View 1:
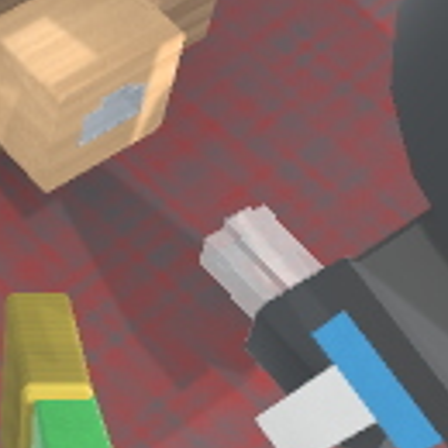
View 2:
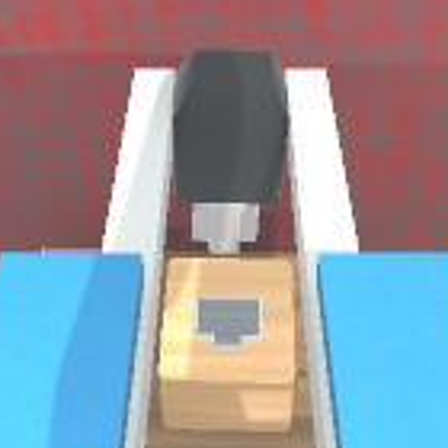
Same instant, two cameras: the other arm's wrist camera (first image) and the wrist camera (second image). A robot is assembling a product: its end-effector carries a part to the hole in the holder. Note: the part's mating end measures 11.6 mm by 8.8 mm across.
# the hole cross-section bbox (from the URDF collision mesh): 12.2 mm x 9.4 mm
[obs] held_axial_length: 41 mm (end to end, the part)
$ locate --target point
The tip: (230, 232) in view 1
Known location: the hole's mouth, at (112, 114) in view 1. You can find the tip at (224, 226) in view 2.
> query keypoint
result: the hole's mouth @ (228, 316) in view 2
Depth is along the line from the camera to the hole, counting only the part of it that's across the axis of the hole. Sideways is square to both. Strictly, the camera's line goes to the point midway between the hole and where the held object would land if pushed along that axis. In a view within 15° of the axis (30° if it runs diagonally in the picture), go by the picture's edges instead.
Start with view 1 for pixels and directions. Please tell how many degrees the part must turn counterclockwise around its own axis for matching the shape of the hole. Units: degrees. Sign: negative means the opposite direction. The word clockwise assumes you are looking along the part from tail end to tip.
-2
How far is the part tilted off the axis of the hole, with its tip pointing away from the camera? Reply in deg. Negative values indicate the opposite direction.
1
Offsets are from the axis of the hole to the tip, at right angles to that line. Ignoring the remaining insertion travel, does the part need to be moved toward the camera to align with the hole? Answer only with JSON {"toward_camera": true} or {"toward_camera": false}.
{"toward_camera": true}
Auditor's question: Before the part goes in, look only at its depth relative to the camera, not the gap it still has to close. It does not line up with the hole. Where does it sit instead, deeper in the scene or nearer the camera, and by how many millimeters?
Deeper in the scene, 1.5 mm
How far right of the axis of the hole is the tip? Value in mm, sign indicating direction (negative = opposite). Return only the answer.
0.0
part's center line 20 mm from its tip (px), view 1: (316, 324)
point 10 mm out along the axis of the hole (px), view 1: (152, 154)
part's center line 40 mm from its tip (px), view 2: (232, 74)
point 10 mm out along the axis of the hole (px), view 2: (228, 288)
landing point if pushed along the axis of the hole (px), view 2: (224, 310)
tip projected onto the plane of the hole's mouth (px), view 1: (115, 116)
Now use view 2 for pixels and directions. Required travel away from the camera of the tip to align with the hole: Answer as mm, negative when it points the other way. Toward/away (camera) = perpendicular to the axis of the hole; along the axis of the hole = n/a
-1.3
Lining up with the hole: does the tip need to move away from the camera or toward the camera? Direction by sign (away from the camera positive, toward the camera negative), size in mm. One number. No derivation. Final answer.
-1.3
